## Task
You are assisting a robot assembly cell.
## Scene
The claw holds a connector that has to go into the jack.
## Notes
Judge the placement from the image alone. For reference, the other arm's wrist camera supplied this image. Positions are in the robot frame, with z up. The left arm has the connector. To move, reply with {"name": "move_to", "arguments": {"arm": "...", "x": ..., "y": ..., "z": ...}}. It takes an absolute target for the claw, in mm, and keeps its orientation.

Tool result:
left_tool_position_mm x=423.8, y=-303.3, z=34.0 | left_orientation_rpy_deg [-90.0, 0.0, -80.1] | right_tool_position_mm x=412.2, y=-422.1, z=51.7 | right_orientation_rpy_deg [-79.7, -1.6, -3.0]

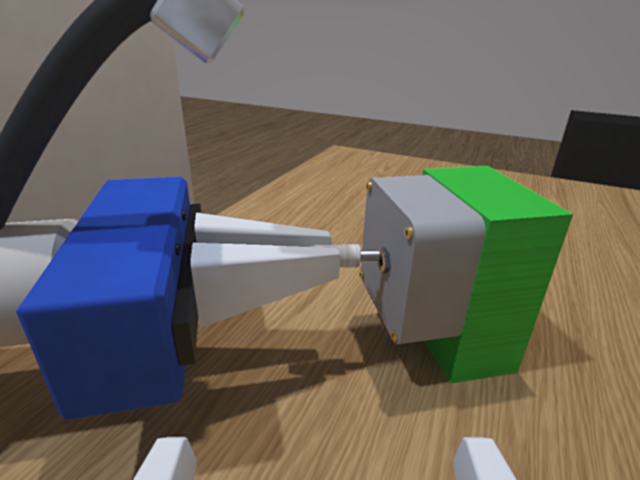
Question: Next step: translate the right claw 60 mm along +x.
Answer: {"name": "move_to", "arguments": {"arm": "right", "x": 472.2, "y": -422.1, "z": 51.7}}

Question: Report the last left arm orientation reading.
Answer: [-90.0, 0.0, -80.1]
